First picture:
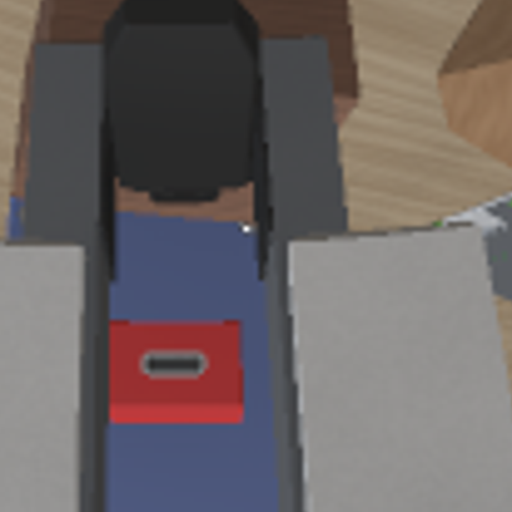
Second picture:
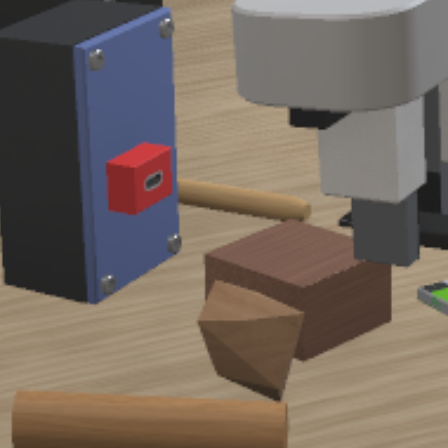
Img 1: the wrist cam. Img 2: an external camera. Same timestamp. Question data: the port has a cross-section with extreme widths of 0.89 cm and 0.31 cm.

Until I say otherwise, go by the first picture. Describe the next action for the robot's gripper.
Swing the held plug's back end 3° to the far side, pivoting on its leading end. Shift the held plug 2 mm left. Then slide it straight in.

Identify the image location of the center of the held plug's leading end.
(184, 194)

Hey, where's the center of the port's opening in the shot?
(173, 364)

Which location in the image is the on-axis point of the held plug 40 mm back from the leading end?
(180, 15)

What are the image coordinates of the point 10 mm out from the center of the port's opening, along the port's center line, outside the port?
(172, 346)

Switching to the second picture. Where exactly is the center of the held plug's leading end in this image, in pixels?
(344, 218)

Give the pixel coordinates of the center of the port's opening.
(153, 180)

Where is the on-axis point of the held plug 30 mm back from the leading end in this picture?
(442, 231)

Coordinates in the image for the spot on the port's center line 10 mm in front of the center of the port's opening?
(180, 185)

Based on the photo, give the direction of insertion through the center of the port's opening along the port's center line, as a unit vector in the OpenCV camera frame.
[-0.74, -0.16, 0.66]

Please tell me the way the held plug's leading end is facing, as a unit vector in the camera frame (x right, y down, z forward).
[-0.73, -0.12, 0.67]

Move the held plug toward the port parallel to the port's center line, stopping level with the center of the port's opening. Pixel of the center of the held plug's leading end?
(149, 184)

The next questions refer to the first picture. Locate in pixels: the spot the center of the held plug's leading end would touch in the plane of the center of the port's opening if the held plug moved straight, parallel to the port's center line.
(187, 361)

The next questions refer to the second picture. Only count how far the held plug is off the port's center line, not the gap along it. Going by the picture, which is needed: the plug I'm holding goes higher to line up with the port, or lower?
higher

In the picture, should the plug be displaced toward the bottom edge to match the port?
No
